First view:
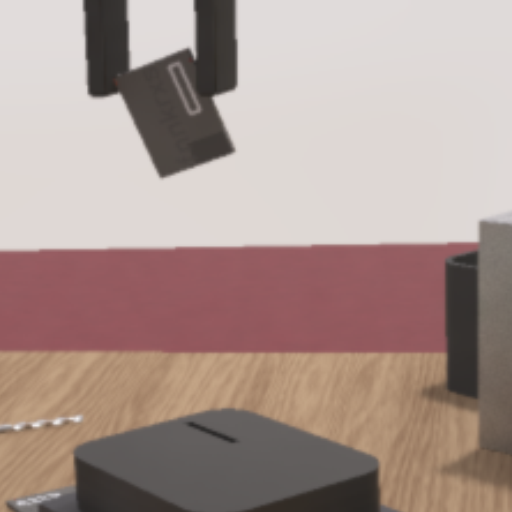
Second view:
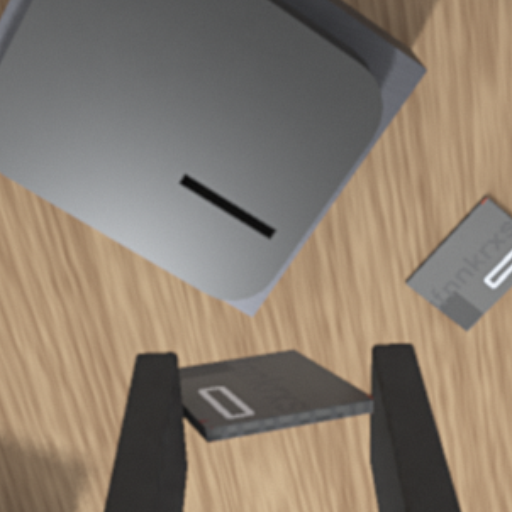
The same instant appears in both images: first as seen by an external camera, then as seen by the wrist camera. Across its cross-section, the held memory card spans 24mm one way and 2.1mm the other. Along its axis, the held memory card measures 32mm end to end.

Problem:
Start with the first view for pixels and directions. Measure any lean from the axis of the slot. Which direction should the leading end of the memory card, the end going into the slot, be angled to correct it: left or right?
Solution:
left

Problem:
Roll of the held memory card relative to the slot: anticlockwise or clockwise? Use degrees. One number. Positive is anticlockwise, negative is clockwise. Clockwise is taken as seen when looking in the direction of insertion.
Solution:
35.5

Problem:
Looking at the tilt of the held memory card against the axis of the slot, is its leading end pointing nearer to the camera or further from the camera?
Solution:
Further

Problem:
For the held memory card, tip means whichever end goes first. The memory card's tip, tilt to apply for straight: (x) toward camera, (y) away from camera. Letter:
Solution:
x
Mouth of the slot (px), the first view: (211, 432)
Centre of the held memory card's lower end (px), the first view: (197, 165)
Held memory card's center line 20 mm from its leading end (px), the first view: (168, 101)
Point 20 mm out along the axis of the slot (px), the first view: (208, 367)
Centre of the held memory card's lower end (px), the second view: (224, 366)
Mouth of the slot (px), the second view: (228, 207)
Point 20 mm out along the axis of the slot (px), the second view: (227, 237)
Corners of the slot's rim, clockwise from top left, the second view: (184, 173), (276, 230), (270, 239), (178, 183)
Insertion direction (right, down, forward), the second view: [-0.02, -0.50, 0.87]
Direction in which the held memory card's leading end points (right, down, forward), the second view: [-0.32, -0.27, 0.91]
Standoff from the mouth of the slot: 79.7 mm
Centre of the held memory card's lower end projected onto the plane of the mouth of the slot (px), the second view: (227, 206)
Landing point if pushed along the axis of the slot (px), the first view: (211, 432)
